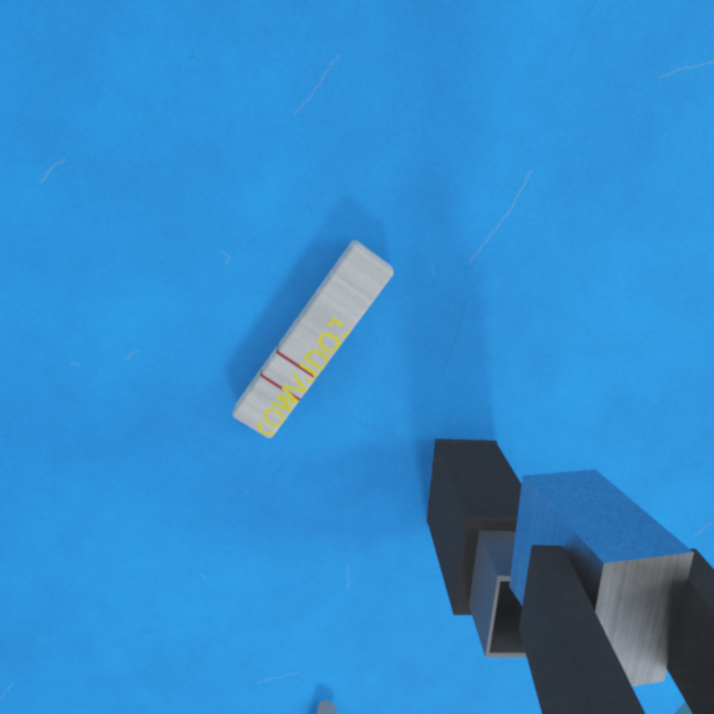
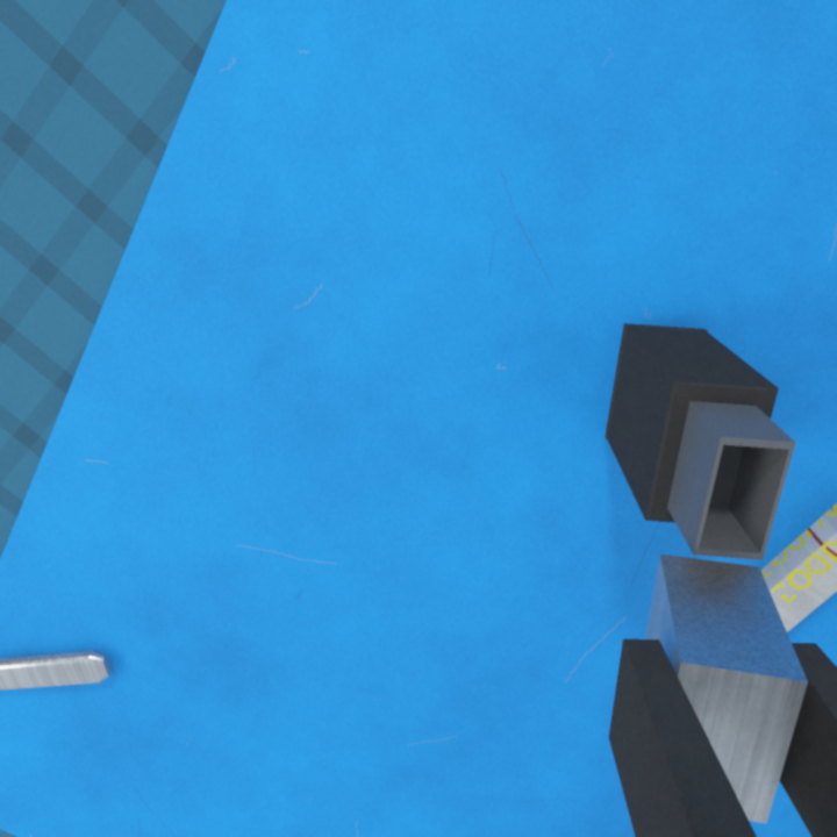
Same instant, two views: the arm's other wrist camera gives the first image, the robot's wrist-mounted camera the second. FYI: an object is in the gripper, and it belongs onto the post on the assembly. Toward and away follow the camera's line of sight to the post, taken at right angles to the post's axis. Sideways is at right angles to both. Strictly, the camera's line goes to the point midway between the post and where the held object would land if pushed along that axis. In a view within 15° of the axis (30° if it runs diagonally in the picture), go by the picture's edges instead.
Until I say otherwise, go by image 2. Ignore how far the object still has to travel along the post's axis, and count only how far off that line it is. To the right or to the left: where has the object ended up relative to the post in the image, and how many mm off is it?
To the left, 19 mm
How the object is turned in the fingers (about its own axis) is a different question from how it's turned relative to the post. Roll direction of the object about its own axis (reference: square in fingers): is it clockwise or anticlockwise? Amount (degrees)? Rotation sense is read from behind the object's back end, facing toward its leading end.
0 degrees
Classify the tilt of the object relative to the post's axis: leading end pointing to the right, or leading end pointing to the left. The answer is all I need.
right
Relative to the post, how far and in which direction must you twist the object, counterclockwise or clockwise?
Twist it 2° clockwise.
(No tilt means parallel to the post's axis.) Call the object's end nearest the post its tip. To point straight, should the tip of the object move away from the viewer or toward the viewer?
toward
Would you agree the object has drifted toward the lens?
No
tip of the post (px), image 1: x=517, y=617
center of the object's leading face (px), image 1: x=550, y=528
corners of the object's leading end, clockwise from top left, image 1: x=522, y=474, x=594, y=468, x=577, y=576, x=508, y=585
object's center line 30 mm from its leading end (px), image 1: x=631, y=621
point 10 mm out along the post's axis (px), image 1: x=530, y=649
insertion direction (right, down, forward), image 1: [-0.05, -0.31, 0.95]
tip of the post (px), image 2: x=742, y=500
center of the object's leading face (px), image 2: x=695, y=622
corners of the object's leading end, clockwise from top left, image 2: x=659, y=553, x=758, y=565, x=729, y=688, x=638, y=673
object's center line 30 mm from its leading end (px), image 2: x=723, y=740
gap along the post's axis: 1 mm
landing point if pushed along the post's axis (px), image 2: x=693, y=617
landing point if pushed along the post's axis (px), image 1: x=548, y=524
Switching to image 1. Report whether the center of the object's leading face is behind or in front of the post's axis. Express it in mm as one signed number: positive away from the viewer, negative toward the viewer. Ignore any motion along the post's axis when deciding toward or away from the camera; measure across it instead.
-22
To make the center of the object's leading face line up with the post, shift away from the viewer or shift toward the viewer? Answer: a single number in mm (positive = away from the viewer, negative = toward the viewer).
22
